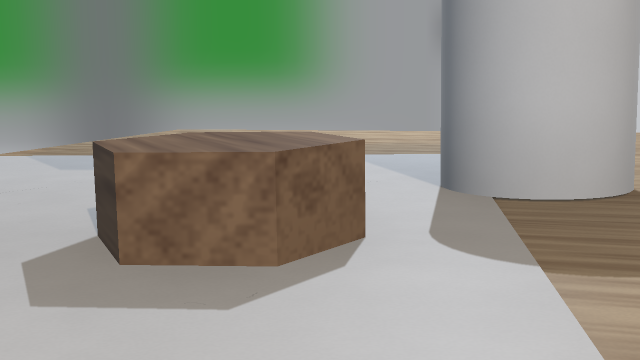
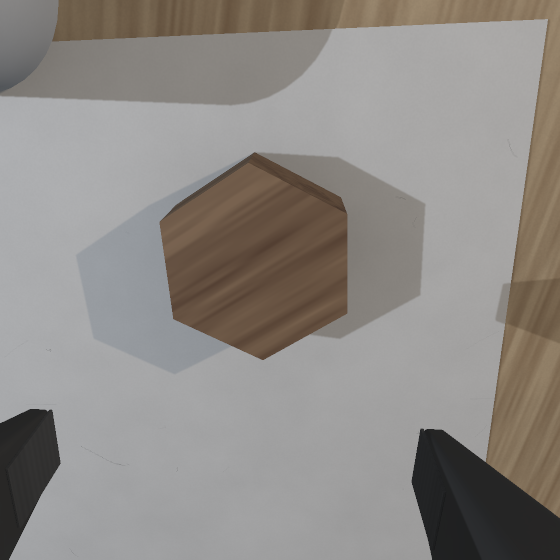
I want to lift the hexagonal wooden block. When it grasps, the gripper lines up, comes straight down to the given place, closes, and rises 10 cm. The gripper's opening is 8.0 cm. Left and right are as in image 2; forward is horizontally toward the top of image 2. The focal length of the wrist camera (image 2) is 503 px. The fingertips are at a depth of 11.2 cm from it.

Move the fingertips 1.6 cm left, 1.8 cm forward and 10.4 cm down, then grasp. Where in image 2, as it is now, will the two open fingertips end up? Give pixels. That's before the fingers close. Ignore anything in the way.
(125, 231) and (323, 240)

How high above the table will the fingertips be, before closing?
1.0 cm

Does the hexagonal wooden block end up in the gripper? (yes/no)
no
